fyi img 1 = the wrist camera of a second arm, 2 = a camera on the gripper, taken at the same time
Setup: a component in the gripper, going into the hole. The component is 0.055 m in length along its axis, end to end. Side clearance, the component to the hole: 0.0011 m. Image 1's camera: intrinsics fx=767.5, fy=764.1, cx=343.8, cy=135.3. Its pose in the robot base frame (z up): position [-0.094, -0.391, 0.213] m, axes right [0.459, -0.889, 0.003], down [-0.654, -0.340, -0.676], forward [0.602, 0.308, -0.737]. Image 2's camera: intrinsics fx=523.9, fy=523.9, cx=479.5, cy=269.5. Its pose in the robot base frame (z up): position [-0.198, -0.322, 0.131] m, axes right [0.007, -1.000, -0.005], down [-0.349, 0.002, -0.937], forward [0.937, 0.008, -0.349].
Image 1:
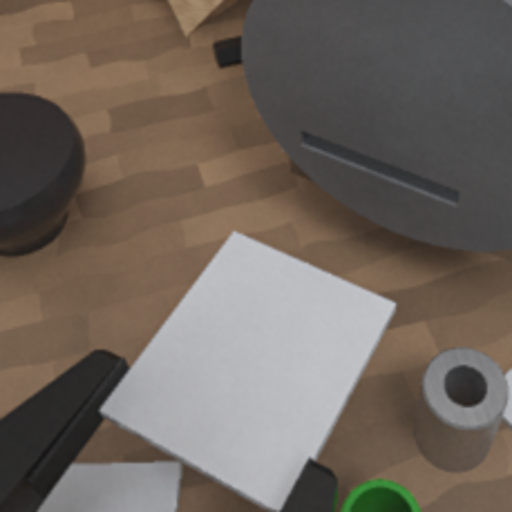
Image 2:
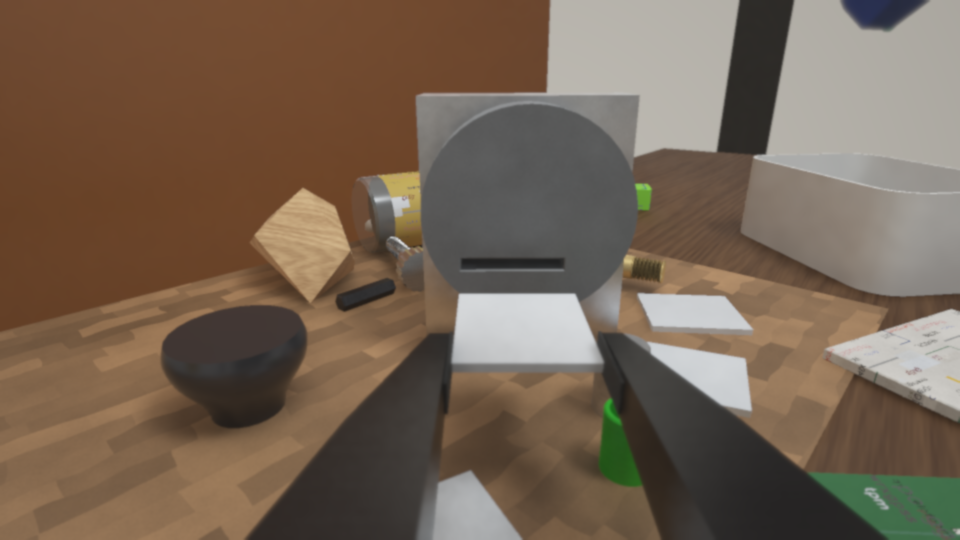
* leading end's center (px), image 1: (312, 269)
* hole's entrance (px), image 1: (376, 167)
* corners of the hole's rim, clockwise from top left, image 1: (301, 131), (458, 192), (456, 205), (301, 144)
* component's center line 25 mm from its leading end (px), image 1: (261, 349)
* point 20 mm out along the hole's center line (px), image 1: (344, 217)
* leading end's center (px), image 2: (516, 297)
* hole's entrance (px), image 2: (512, 264)
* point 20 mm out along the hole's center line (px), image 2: (514, 279)
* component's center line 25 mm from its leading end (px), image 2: (521, 325)
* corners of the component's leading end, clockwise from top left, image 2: (459, 293), (574, 293), (574, 301), (459, 301)
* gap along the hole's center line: 38 mm
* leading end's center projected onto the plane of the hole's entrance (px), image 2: (512, 266)
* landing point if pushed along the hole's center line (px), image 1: (376, 169)
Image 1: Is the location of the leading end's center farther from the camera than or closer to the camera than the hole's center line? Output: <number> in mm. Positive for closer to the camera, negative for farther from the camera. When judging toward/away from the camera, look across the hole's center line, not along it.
-1
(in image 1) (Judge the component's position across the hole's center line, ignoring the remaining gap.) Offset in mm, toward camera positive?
-1 mm
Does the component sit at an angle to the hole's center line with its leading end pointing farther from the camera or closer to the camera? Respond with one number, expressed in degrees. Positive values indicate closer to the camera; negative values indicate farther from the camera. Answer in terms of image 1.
0
